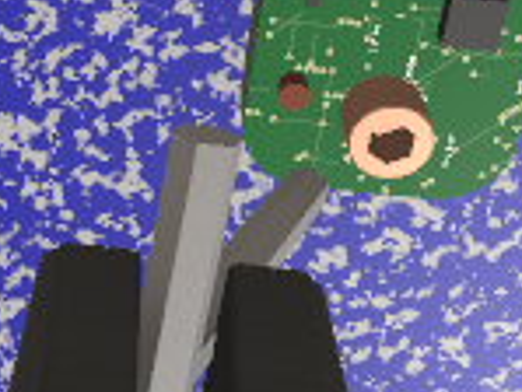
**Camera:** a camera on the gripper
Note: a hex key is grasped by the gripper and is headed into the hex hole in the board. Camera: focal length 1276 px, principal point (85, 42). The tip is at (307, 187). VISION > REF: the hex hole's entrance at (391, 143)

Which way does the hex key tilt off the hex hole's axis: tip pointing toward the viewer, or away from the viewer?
away
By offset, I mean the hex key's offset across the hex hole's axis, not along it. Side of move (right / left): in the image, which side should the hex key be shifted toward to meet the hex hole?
Right
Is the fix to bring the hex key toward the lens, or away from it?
Toward the lens, 2 mm.
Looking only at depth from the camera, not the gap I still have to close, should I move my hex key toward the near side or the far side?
Toward the near side.
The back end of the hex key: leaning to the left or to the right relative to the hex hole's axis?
left
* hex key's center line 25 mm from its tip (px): (271, 232)
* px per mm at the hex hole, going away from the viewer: 5.3
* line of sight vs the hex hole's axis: 33°
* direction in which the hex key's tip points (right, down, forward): [0.37, -0.15, 0.92]
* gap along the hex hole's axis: 0.005 m
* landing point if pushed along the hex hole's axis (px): (304, 169)
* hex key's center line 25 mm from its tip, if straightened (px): (324, 286)
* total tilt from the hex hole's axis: 25°
